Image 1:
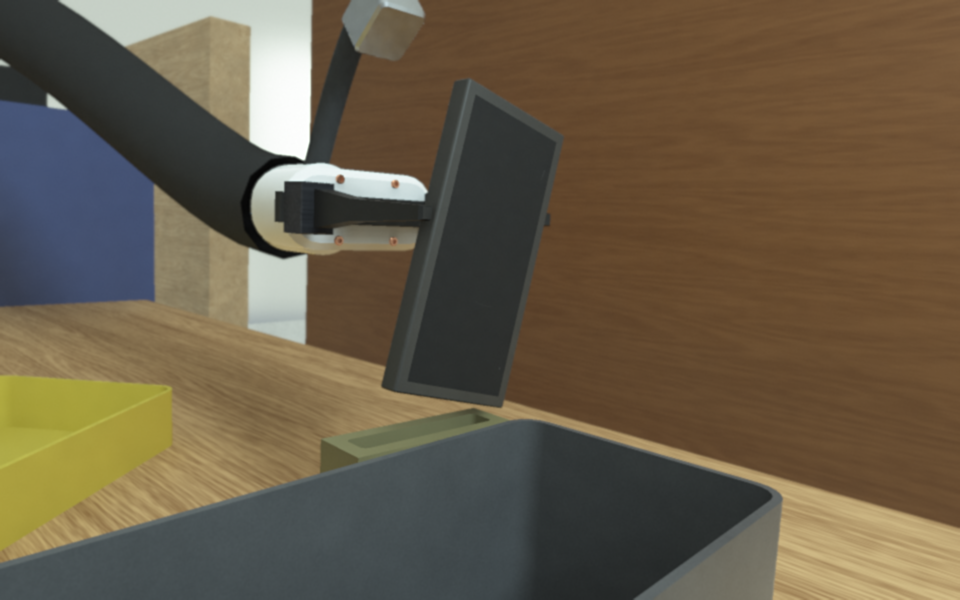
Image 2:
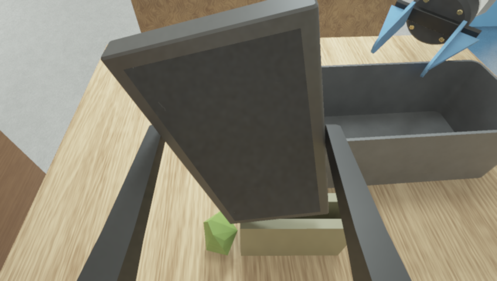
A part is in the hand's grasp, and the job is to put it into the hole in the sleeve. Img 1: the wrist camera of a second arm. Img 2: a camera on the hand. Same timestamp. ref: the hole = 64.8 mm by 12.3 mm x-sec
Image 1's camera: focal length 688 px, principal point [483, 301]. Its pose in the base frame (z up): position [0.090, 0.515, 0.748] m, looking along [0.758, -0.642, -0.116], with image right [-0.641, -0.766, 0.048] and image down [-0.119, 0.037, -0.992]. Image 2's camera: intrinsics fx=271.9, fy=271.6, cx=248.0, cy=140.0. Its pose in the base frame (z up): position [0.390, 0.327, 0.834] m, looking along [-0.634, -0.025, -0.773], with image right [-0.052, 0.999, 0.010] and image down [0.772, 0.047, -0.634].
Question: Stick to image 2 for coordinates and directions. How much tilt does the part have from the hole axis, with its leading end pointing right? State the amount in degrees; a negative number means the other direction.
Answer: +14
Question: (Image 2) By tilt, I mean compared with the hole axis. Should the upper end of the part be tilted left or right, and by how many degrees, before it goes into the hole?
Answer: Right, 14 degrees
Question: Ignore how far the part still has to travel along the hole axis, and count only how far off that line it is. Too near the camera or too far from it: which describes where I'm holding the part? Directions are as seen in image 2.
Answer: Too near the camera.
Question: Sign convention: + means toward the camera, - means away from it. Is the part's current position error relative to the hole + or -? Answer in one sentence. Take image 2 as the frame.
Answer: The error is +.
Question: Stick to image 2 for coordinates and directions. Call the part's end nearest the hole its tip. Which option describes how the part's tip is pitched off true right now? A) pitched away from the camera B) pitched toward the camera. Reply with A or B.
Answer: A
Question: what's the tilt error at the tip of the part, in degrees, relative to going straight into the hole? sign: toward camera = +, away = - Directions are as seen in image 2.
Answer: -6°
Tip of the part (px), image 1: [445, 398]
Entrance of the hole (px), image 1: [423, 429]
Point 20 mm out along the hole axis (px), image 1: [425, 380]
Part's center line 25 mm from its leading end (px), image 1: [458, 340]
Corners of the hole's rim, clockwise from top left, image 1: [345, 440], [472, 413], [492, 420], [363, 449]
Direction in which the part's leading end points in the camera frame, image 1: [-0.23, 0.97, -0.07]
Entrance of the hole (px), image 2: [298, 210]
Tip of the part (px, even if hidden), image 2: [277, 212]
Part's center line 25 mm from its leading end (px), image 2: [269, 193]
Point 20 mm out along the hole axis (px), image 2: [303, 196]
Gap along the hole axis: 9.2 mm
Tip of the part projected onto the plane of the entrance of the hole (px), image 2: [275, 218]
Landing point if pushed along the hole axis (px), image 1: [444, 420]
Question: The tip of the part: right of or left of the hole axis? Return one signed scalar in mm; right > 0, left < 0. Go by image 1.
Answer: +8.3
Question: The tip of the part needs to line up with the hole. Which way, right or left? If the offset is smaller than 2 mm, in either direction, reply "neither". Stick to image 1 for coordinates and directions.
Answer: Left
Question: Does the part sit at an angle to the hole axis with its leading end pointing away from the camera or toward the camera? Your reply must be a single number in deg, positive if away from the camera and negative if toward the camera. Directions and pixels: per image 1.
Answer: -10
